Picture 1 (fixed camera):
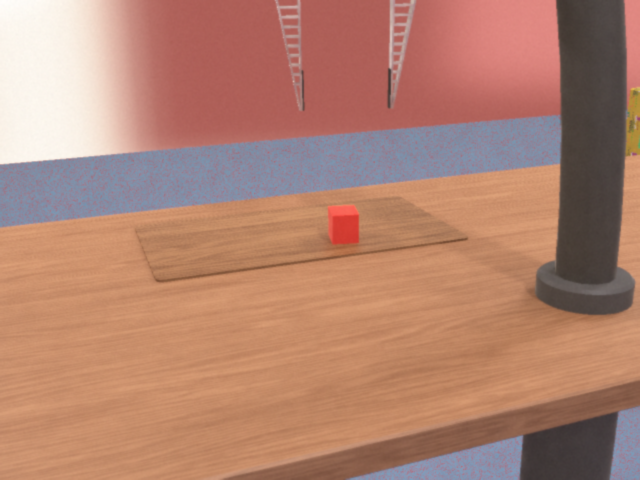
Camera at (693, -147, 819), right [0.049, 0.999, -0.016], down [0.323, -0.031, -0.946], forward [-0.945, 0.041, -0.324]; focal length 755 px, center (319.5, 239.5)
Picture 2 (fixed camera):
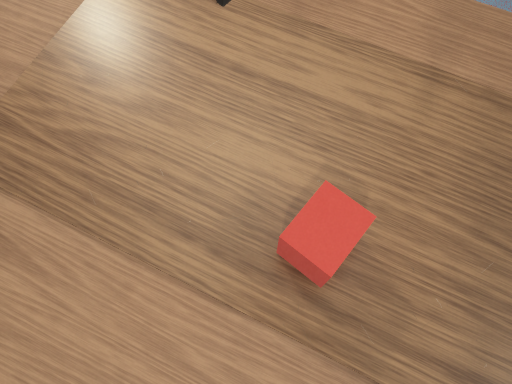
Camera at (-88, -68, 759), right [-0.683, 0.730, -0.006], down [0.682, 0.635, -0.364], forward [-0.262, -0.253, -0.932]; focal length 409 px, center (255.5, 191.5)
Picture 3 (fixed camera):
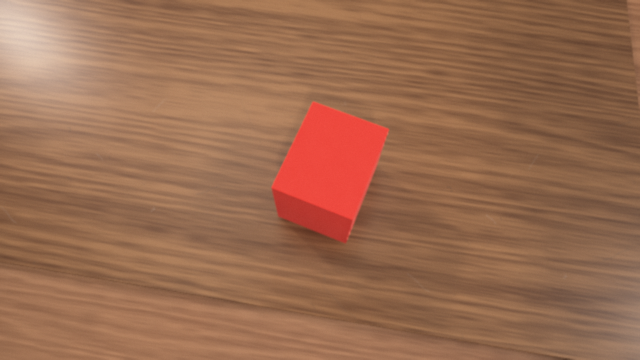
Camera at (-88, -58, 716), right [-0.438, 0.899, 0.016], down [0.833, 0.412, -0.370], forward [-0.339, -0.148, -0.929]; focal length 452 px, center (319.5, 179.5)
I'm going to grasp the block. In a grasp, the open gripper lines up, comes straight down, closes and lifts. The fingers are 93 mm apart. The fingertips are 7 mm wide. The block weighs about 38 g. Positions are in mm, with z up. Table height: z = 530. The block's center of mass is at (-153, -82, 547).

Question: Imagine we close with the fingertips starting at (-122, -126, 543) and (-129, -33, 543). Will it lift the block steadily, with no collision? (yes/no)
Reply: no
